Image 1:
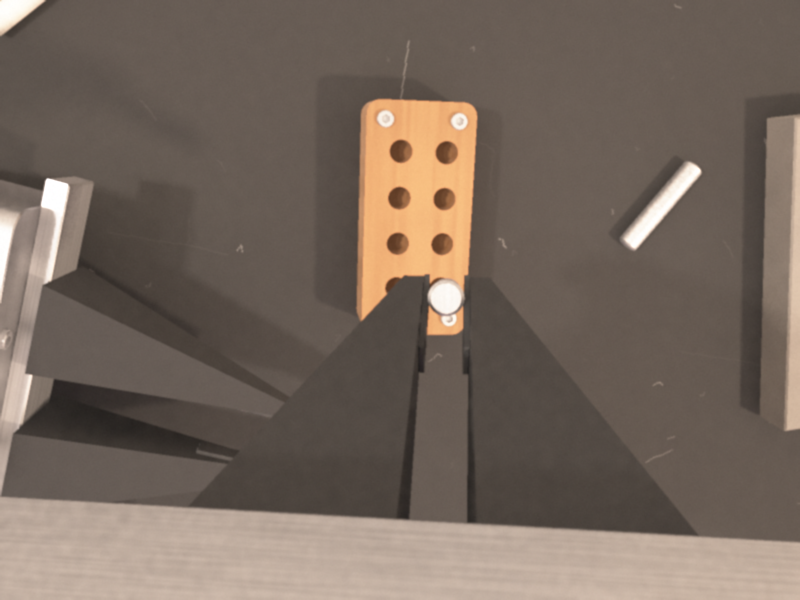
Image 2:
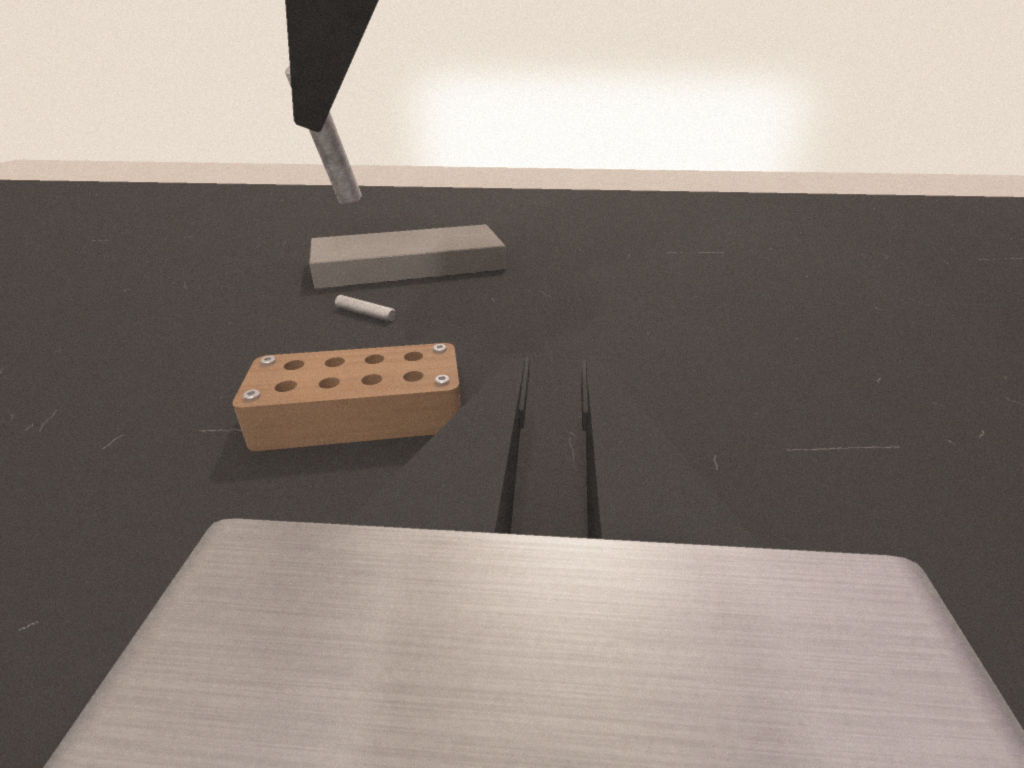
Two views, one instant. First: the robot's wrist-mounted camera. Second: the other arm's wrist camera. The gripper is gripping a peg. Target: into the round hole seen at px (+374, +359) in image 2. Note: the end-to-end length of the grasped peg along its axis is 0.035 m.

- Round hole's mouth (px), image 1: (442, 244)
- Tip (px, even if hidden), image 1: (447, 292)
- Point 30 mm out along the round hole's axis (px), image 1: (464, 261)
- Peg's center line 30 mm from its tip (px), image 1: (446, 297)
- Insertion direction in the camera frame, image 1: [-0.14, -0.23, 0.96]
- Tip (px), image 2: (350, 200)
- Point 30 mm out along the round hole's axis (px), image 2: (362, 280)
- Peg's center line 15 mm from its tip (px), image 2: (330, 147)
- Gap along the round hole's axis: 58.6 mm
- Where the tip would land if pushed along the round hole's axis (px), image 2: (378, 374)
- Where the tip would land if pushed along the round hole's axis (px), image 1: (407, 250)
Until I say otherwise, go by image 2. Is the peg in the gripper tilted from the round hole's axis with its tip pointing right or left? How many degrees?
Right, 12°
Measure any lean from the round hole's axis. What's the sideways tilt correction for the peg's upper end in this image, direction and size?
Right, 12°
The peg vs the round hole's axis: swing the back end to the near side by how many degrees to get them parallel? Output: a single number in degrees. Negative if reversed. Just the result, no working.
-11
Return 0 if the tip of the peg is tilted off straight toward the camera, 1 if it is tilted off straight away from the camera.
1
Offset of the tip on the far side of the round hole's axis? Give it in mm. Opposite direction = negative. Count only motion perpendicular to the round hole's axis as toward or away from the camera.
-10.9
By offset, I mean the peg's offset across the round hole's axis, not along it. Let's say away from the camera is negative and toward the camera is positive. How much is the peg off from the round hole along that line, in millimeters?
+10.9 mm
